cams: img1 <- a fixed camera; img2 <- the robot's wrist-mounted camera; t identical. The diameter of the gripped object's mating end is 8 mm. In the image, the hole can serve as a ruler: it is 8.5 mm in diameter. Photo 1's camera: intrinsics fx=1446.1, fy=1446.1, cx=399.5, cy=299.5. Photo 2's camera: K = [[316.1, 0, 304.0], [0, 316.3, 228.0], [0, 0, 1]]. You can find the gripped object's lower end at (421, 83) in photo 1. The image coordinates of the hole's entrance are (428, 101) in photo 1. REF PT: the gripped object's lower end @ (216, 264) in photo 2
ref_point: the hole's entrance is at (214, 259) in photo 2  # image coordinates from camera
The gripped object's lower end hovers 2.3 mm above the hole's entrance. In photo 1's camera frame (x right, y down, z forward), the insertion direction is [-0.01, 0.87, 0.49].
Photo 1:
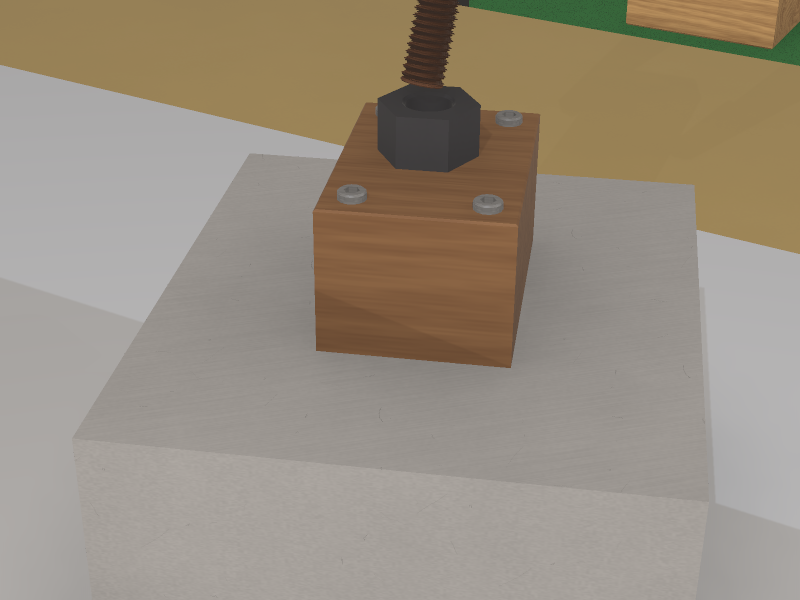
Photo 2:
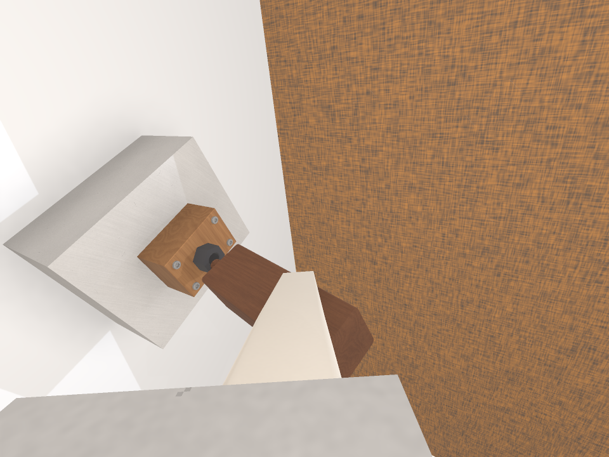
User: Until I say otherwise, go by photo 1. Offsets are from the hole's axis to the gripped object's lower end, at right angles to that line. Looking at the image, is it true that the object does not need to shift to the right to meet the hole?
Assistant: No
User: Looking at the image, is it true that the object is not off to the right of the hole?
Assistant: Yes
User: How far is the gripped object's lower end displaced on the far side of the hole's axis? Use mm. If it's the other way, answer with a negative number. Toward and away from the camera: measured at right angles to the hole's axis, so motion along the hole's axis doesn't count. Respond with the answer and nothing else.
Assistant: 2.6
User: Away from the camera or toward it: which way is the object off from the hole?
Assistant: away
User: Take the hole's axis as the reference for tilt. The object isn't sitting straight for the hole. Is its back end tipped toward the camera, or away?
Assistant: Away
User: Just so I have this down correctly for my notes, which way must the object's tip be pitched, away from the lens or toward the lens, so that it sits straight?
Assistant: Away
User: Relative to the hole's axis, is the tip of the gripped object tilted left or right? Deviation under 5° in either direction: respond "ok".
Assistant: Left
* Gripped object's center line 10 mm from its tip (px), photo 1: (433, 27)
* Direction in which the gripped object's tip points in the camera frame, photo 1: [-0.20, 0.94, 0.28]
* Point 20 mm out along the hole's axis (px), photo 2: (238, 266)
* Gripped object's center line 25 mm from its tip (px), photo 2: (236, 278)
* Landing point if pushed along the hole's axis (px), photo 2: (213, 264)
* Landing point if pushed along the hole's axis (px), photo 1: (421, 95)
